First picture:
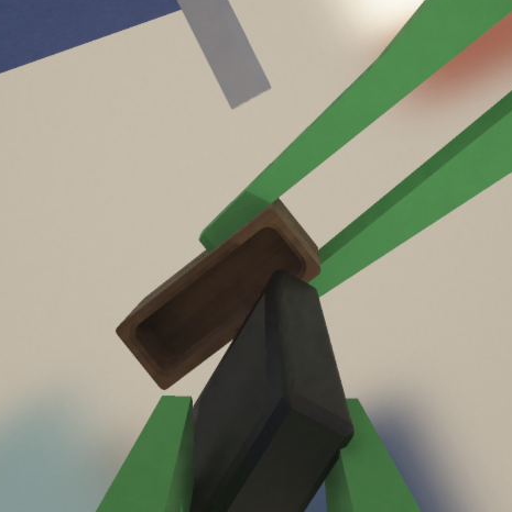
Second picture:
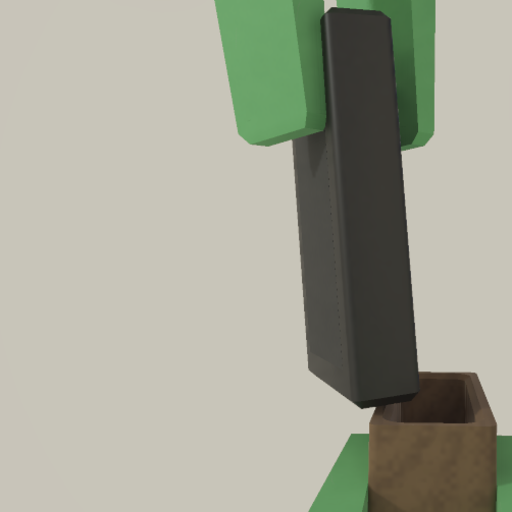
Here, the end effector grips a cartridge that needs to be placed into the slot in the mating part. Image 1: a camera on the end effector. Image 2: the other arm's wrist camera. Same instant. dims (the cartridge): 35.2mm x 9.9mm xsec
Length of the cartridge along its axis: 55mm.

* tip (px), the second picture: (357, 386)
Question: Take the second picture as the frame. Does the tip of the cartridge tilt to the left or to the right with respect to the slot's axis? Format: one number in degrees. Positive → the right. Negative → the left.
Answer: 5
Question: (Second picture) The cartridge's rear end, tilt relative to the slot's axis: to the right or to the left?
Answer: left
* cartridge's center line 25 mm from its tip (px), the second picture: (345, 232)
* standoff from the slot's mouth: 1 mm
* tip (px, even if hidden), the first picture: (254, 349)
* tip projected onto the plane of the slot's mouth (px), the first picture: (254, 347)
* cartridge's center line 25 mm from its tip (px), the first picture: (252, 408)
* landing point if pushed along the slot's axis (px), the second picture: (357, 392)
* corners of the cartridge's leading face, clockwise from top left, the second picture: (316, 376), (354, 370), (411, 400), (361, 409)
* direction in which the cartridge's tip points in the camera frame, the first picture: [0.03, -0.15, 0.99]
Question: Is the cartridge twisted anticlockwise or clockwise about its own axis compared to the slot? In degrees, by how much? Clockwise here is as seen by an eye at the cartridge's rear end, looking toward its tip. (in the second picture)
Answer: 21° anticlockwise
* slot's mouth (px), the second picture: (433, 393)
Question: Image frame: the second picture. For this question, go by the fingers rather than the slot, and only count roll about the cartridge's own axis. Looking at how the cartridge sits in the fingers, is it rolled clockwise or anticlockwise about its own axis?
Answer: clockwise
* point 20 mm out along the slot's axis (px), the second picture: (435, 269)
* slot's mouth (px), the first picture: (216, 301)
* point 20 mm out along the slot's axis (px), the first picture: (201, 331)
